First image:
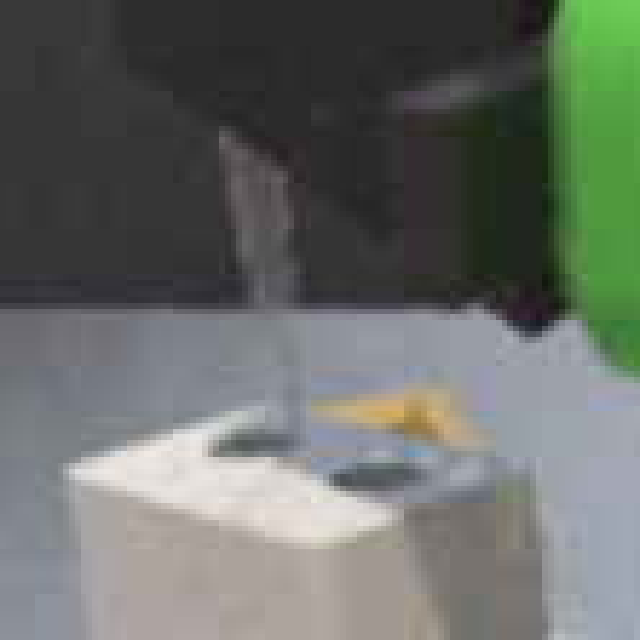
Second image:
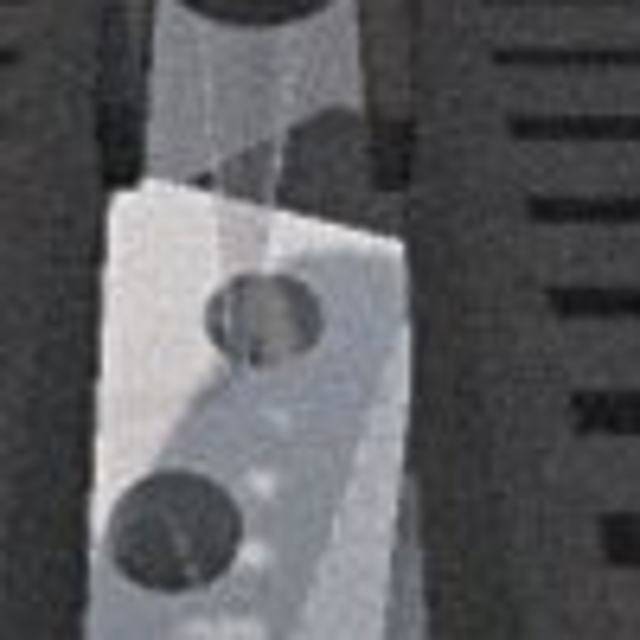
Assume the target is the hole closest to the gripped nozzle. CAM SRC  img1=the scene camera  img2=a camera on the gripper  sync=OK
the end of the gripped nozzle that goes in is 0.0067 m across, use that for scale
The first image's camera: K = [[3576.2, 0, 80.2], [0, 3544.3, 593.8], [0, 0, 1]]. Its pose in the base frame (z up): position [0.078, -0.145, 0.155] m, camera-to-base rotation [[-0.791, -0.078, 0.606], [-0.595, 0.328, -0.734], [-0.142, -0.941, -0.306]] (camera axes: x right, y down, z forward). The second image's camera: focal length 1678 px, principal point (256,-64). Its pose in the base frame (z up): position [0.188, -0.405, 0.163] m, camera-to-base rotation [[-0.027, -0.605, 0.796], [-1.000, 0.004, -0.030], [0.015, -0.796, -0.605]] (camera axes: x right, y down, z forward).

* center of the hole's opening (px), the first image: (254,445)
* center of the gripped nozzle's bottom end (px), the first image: (293,444)
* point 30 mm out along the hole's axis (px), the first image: (213,139)
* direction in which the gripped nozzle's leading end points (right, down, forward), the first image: [0.15, 0.95, 0.28]
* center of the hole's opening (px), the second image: (263,317)
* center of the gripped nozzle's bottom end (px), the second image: (238,372)
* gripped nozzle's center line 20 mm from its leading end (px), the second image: (245,175)
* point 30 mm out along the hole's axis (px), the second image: (271,17)
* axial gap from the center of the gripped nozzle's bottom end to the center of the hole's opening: 1 mm
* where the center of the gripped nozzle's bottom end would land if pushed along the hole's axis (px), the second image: (238,381)
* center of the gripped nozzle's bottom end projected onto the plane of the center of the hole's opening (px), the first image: (294,455)
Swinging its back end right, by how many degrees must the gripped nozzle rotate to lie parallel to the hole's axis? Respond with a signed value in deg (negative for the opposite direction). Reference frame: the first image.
0.3
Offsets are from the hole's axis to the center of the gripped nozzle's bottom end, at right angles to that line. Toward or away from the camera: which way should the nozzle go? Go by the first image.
Away from the camera
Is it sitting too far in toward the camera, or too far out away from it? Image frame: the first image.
Too far in toward the camera
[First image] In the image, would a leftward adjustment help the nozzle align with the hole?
Yes
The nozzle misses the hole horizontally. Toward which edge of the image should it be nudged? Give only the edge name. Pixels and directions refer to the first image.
left
